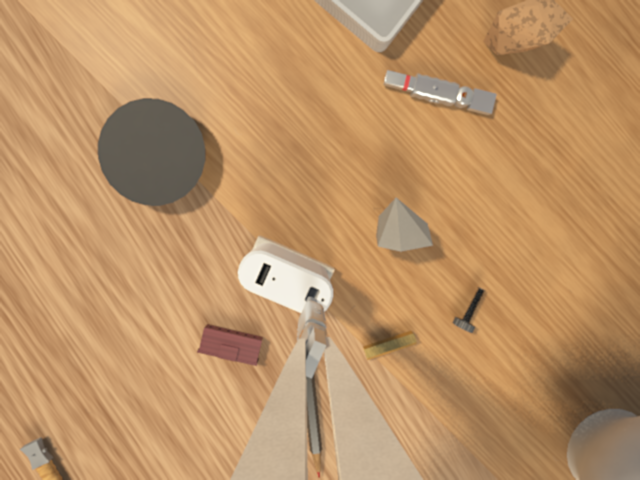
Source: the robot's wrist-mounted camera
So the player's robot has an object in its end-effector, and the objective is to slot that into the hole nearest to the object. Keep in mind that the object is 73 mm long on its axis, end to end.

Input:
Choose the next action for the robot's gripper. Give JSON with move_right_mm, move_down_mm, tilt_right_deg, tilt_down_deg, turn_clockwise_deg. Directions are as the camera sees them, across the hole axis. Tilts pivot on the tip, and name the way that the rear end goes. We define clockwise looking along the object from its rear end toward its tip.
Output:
{"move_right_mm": 1.1, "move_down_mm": -5.0, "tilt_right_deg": 0, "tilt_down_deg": 0, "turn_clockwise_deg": 1}
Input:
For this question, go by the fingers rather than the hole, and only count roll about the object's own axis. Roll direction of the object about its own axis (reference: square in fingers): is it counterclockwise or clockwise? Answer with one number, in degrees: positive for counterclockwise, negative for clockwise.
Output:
-27
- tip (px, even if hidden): (310, 305)
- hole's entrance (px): (312, 295)
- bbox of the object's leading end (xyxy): [302, 296, 318, 313]
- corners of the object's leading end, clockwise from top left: (308, 296), (318, 300), (312, 313), (302, 310)
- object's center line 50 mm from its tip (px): (312, 337)
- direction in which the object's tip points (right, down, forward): [-0.04, -0.09, 1.00]
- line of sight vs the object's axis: 15 deg
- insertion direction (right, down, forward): [-0.04, -0.09, 1.00]
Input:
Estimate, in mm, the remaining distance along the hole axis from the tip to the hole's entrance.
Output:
Can't tell exactly from nearly end-on: probably 0 to 5 mm. A look from the side would settle it.
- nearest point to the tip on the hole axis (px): (312, 295)
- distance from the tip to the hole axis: 5 mm
